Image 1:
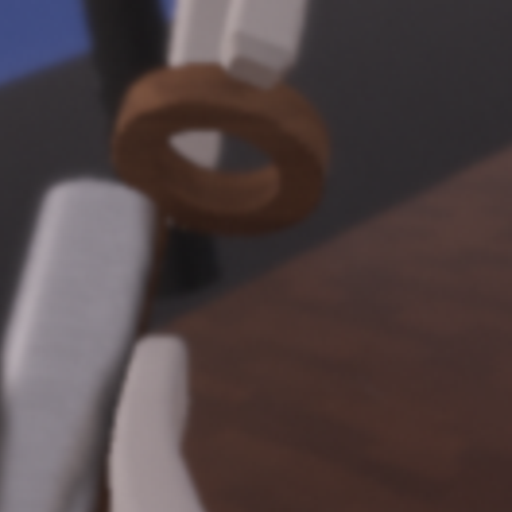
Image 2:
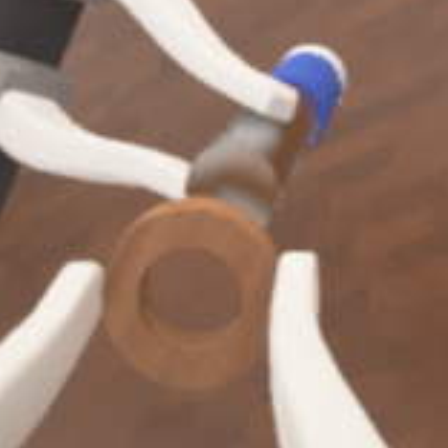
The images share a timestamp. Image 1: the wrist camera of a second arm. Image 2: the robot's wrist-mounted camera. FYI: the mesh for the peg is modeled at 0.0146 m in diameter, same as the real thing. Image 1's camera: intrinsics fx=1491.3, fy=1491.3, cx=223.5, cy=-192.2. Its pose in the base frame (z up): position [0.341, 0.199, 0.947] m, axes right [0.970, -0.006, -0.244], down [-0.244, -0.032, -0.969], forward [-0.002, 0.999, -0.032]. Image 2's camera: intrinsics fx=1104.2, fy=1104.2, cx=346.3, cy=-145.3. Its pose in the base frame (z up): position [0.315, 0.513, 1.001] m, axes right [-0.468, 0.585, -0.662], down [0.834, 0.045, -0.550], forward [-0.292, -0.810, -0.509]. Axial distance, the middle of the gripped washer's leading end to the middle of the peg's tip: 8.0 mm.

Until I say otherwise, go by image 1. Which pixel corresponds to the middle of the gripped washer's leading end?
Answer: (216, 172)

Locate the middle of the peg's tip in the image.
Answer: (105, 218)

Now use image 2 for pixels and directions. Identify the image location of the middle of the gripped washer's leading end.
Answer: (197, 282)

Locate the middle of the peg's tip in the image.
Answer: (230, 191)

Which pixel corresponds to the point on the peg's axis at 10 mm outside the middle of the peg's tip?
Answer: (217, 210)

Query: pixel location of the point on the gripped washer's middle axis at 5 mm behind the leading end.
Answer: (191, 296)

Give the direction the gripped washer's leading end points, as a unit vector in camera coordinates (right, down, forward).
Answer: [0.05, -0.01, 1.00]

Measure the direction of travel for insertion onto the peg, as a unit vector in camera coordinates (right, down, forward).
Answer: [0.10, 0.03, 1.00]

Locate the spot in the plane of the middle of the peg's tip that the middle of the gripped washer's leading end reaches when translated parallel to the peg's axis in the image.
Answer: (209, 264)

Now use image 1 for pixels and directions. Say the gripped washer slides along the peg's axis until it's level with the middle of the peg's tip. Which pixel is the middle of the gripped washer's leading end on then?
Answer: (205, 232)

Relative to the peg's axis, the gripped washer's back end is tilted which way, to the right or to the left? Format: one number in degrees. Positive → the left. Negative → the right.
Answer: -2

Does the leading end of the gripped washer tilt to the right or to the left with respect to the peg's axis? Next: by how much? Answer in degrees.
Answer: Left, 2 deg

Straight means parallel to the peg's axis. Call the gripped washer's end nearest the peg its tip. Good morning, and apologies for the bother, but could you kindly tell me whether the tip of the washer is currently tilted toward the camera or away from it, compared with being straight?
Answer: Toward

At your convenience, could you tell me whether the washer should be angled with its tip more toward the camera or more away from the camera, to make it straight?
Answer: Away

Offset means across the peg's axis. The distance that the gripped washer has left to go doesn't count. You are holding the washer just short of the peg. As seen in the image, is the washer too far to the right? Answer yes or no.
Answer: Yes

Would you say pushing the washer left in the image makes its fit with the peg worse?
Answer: No

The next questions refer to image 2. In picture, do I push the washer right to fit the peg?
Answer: Yes

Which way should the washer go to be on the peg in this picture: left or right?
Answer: right
